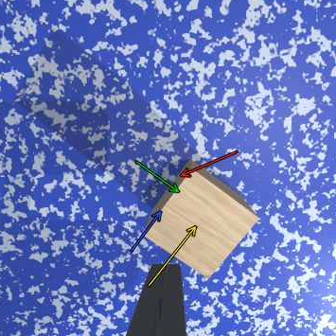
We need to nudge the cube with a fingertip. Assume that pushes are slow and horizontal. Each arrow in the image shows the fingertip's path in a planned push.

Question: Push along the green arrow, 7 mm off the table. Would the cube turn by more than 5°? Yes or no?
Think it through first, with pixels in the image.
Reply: The push goes from (136, 161) to (178, 191).
In the image, it goes mostly right.
The center of mass is at (198, 213). Projected to the push's height, it's at (197, 206).
The push's line passes through the center of mass.
Pushing right, through the center of mass, slides it with almost no turn.
Answer: No
